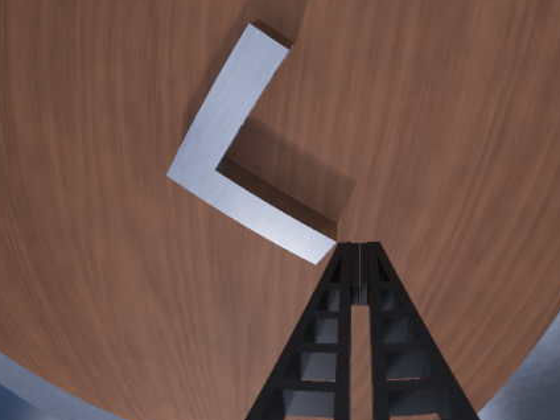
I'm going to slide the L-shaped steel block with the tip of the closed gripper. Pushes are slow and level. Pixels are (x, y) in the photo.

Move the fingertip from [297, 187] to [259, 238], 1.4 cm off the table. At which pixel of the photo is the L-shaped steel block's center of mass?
[244, 159]

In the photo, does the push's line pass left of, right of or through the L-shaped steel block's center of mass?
Right of it

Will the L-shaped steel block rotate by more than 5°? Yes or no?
Yes
